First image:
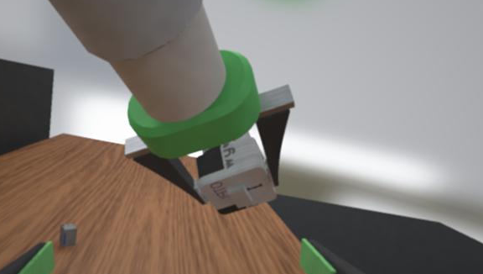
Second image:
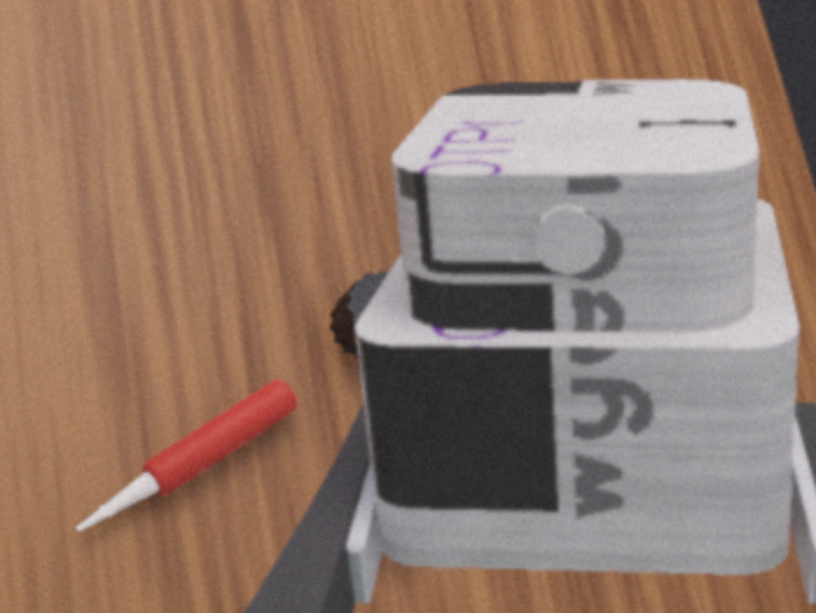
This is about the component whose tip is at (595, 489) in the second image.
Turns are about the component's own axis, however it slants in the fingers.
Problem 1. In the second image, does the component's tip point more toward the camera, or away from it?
away
